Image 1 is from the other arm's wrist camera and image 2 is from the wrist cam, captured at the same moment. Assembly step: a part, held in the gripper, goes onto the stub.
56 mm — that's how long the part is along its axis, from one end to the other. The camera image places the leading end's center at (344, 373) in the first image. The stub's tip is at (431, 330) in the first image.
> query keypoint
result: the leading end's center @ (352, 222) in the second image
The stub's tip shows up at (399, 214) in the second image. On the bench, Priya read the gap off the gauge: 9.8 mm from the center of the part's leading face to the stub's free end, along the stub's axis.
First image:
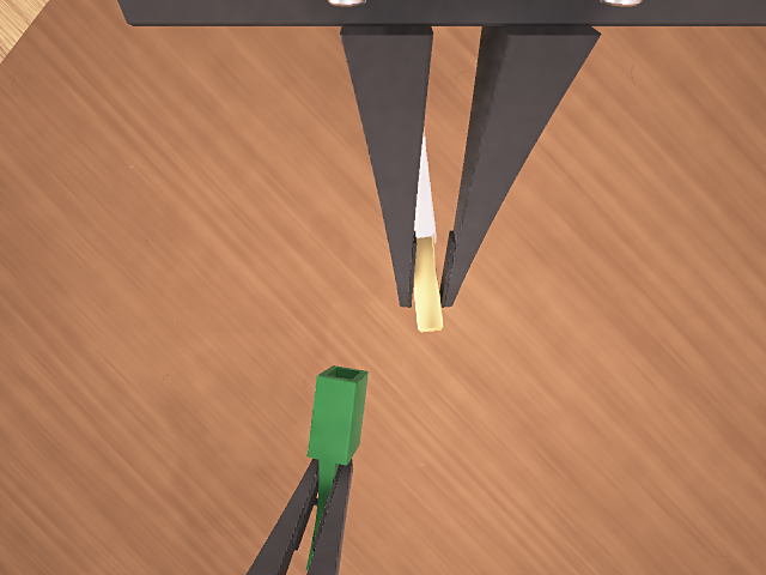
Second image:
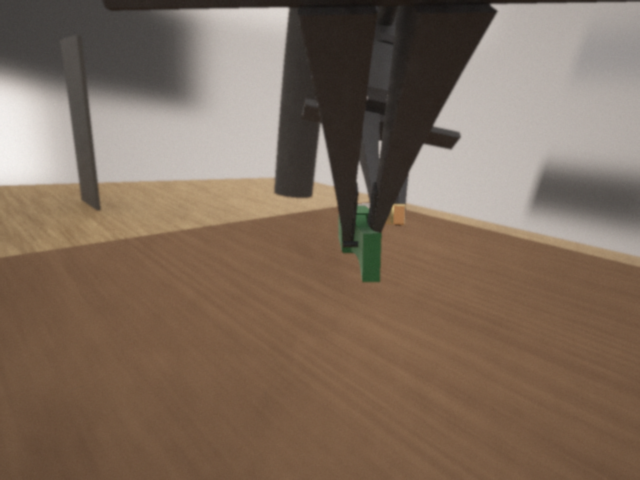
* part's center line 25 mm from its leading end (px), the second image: (358, 234)
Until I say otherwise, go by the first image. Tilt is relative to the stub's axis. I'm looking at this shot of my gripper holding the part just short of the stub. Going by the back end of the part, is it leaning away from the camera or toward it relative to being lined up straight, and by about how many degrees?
Away from the camera, 9°
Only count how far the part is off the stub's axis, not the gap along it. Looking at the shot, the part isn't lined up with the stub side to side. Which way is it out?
Left
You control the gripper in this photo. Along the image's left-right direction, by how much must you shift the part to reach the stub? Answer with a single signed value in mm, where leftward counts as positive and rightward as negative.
-26.4 mm
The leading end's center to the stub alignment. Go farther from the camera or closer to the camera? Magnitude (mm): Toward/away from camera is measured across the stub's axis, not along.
7.5 mm closer
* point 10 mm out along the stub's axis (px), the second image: (409, 214)
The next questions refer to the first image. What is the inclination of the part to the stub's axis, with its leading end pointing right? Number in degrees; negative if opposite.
12
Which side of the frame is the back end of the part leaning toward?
Left
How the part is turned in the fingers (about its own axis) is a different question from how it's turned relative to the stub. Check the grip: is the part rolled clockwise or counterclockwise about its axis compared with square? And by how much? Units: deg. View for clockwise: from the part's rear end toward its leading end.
0 degrees
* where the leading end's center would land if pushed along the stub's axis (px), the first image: (341, 340)
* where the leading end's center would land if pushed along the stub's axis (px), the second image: (345, 221)
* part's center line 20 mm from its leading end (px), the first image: (336, 439)
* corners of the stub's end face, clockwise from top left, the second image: (393, 205), (404, 205), (404, 223), (393, 223)
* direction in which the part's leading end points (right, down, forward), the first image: [0.12, -0.99, -0.01]
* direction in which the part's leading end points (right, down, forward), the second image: [0.01, -0.22, 0.98]
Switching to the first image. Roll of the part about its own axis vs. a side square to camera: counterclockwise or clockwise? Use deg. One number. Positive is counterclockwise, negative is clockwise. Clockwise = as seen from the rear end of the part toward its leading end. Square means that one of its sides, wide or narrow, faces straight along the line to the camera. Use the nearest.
15
